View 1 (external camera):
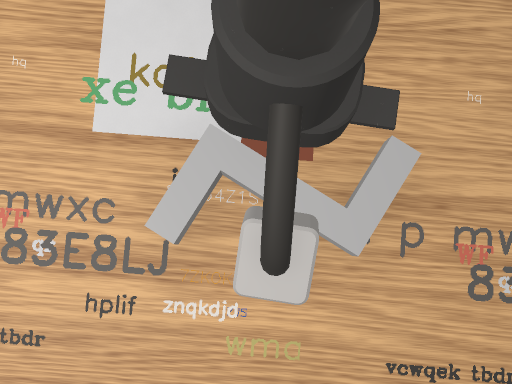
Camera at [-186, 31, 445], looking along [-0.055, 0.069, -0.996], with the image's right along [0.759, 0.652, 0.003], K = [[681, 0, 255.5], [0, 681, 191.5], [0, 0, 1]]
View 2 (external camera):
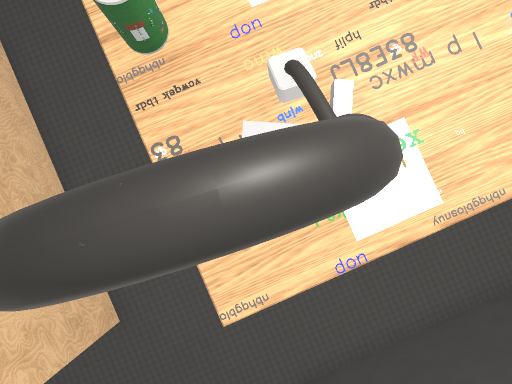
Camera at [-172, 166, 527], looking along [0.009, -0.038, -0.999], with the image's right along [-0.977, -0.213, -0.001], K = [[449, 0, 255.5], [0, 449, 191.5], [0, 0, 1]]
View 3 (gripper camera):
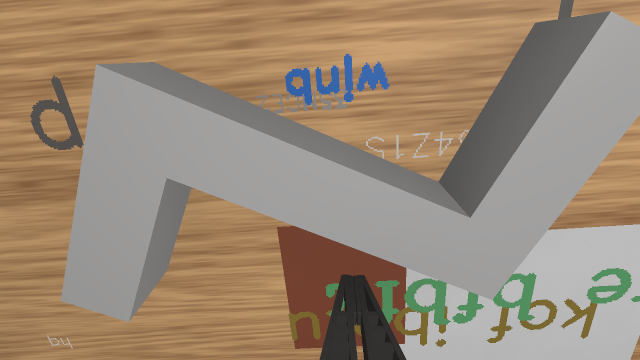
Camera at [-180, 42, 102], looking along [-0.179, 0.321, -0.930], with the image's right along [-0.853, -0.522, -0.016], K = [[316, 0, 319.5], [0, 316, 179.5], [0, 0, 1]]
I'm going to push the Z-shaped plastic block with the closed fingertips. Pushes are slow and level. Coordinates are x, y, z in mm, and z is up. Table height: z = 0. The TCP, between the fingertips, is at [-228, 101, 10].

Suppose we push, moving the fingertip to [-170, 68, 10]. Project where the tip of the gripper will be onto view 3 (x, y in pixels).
[247, 116]

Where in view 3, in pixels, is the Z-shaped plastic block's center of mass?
[321, 180]

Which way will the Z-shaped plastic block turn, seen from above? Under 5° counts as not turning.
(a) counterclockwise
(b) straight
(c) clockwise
c

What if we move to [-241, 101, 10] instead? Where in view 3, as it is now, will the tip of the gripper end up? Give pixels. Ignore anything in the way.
[381, 295]

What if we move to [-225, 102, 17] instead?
[345, 293]
